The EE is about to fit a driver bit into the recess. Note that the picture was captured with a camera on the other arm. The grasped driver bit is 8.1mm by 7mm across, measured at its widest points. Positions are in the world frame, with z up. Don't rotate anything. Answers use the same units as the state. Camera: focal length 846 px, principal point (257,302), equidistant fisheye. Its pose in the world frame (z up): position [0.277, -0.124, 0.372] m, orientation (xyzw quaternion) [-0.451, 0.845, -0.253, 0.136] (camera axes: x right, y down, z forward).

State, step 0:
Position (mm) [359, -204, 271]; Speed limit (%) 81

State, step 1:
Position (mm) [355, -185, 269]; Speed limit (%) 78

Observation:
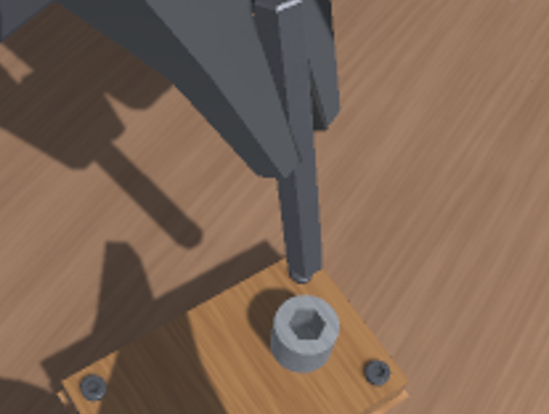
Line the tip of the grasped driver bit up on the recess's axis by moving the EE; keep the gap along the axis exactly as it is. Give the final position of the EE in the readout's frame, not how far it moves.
[349, -184, 268]
